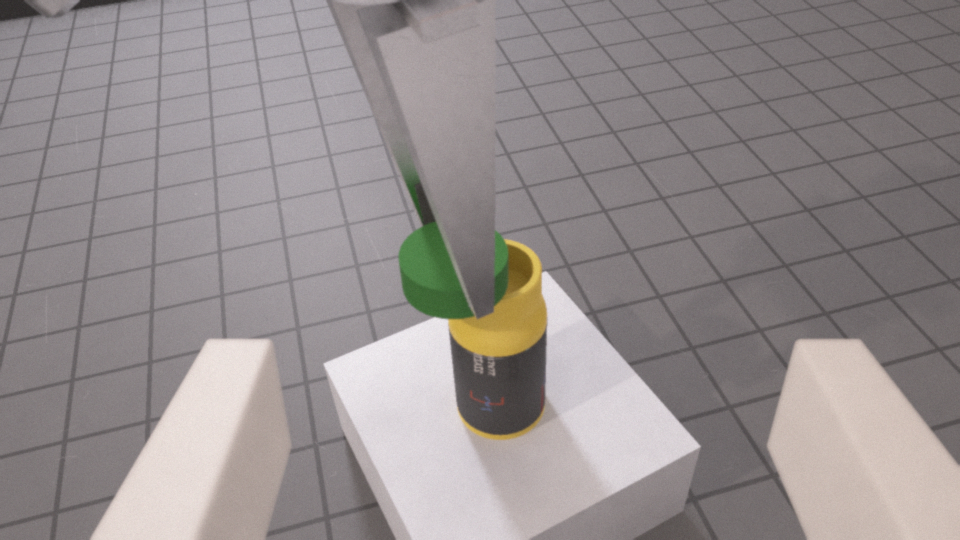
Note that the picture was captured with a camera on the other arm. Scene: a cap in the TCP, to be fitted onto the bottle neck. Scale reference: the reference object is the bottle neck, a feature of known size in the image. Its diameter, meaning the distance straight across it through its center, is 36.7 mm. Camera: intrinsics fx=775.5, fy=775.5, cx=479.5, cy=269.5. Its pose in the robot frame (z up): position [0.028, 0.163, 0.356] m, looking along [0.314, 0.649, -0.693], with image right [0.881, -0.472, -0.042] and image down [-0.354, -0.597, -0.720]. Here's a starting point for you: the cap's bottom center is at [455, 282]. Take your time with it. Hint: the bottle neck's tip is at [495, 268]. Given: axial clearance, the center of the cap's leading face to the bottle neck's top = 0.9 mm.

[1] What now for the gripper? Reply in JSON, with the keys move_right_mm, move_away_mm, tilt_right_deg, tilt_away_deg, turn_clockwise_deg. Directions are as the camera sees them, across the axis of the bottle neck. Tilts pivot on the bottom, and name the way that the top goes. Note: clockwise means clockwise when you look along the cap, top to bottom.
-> {"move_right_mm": 16.0, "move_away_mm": 7.1, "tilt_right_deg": -1, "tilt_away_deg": -2, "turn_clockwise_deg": 0}
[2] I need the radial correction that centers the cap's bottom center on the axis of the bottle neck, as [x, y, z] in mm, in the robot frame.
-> [17.5, -0.5, 0.0]
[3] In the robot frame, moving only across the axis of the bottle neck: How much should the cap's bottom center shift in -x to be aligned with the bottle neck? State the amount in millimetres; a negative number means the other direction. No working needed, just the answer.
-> -17
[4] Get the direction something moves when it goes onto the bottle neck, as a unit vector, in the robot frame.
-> [0.00, 0.00, -1.00]
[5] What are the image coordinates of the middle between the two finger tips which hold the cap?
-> [455, 268]
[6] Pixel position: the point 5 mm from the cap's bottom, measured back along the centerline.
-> [454, 272]
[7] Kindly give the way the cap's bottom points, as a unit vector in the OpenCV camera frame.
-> [0.03, 0.74, 0.67]
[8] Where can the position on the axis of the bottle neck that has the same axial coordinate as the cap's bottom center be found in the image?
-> [495, 266]
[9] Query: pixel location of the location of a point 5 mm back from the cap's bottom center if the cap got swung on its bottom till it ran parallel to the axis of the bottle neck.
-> [454, 272]
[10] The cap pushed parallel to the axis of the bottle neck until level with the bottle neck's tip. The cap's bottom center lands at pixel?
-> [455, 283]
